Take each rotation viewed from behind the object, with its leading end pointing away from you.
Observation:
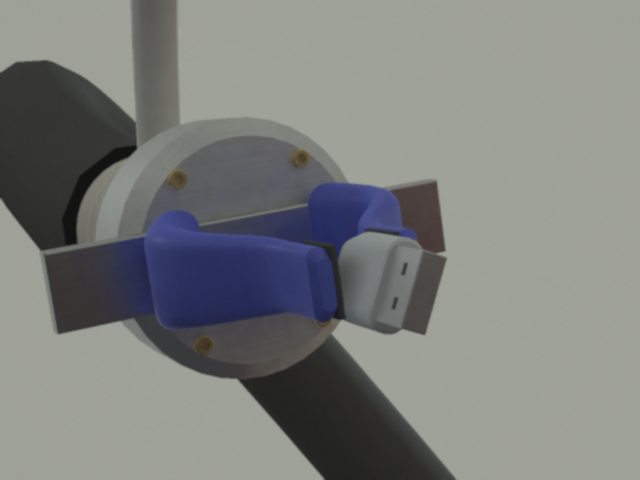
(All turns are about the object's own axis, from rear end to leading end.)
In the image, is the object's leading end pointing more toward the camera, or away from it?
toward
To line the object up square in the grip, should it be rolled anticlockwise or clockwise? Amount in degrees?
clockwise, 26°
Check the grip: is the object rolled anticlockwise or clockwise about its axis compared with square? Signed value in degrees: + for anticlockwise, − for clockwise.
26
